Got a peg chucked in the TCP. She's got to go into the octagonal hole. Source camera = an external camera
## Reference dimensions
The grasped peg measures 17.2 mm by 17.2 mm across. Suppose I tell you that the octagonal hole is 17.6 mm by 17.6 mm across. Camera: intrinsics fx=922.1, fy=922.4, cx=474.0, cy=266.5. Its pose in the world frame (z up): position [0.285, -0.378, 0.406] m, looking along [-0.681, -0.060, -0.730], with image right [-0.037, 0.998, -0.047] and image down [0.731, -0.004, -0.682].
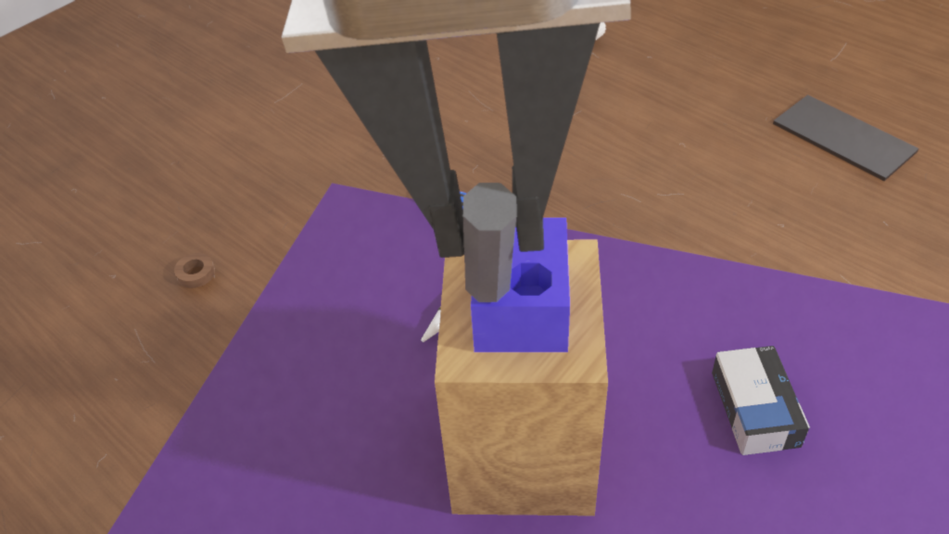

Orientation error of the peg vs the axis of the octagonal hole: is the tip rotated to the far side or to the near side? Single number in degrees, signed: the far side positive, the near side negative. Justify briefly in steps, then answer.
If it were straight, the peg would be seen about 42° from end-on
It's seen about 22° from end-on
Its rear end leans 42 - 22 = 20° to the near side, so its tip points to the far side
Final answer: 20
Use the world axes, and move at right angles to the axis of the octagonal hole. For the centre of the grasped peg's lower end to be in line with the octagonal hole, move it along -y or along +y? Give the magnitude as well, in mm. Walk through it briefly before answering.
Move right ≈ 16.5 mm, along [-0.03, 1.00, 0.00]
Move to the far side ≈ 5.1 mm, along [-1.00, -0.03, 0.00]
y: 16.5 × 1.0 + 5.1 × -0.03 = 16.3 mm
Final answer: 16.3 mm +y
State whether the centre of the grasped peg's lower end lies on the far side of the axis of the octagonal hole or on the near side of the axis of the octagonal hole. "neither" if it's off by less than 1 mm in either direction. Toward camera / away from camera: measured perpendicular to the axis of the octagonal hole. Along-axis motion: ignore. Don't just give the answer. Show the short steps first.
Tip at [487, 281], octagonal hole at [529, 278]
Gap along the axis ≈ 4.9 mm
Pushed straight in, it lands at [488, 289]
Its miss has a component of 9.7 px to the near side
Scale that way ≈ 1.9 px/mm
Offset = 9.7 / 1.9 = 5.1 mm
Final answer: Near side
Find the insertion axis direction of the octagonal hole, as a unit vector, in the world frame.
[0.00, 0.00, -1.00]
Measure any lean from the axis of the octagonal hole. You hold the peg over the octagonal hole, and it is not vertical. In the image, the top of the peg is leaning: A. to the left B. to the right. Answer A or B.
B
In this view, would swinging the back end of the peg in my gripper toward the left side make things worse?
No
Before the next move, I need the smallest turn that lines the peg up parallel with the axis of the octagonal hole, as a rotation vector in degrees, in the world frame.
[3, -20, 0]
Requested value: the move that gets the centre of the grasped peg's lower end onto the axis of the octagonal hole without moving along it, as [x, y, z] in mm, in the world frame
[-5.7, 16.3, 0.0]
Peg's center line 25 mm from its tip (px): [488, 255]
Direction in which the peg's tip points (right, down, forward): [0.00, 0.39, 0.92]
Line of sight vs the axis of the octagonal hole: 42 deg
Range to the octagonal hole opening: 36.4 cm
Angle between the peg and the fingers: 21 deg
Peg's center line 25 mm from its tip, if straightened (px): [485, 235]
